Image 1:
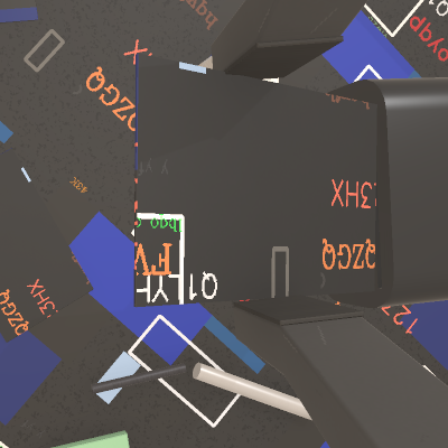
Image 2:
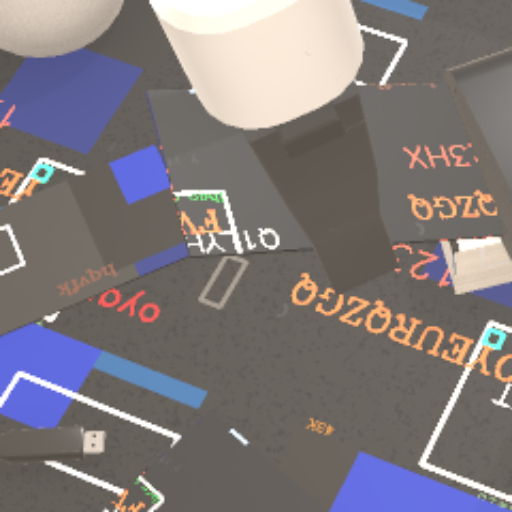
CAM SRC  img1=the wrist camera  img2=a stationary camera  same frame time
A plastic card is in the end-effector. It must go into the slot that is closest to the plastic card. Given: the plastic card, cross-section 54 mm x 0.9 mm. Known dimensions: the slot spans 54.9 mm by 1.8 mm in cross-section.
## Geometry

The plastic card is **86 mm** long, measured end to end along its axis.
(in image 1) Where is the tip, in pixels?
(374, 198)
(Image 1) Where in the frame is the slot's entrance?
(375, 197)
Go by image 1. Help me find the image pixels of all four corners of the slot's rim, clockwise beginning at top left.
(369, 107), (373, 106), (381, 286), (377, 286)
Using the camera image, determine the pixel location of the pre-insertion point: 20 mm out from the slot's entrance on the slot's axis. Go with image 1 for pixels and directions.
(315, 201)
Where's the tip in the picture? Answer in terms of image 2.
(475, 157)
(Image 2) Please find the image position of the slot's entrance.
(491, 163)
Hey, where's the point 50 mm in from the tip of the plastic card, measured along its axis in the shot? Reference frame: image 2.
(302, 165)
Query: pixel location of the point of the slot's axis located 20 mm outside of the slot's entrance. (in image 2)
(424, 187)
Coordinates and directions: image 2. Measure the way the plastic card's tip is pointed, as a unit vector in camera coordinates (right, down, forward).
[0.91, -0.07, 0.42]
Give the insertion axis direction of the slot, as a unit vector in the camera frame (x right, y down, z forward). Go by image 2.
[0.93, -0.34, 0.16]
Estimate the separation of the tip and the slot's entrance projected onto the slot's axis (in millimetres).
4.7 mm
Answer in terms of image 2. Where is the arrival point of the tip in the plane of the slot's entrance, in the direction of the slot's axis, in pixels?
(491, 152)
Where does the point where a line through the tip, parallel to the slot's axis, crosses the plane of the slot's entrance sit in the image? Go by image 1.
(388, 197)
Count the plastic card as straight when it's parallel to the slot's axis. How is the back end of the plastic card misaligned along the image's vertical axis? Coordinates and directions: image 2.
Tilted up
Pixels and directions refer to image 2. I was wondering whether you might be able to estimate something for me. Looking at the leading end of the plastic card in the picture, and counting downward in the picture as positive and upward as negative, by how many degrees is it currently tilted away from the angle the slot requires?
+15°
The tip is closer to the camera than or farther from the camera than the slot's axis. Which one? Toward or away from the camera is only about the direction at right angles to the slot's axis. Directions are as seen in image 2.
closer
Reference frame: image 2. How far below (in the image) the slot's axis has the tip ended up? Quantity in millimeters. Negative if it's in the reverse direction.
-2.9
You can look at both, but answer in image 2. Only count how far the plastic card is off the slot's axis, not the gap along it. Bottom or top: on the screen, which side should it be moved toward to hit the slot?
bottom
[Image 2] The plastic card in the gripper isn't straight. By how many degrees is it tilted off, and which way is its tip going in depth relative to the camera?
15°, tip away from the camera
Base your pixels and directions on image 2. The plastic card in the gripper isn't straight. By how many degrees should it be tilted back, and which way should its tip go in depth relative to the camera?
15°, tip toward the camera
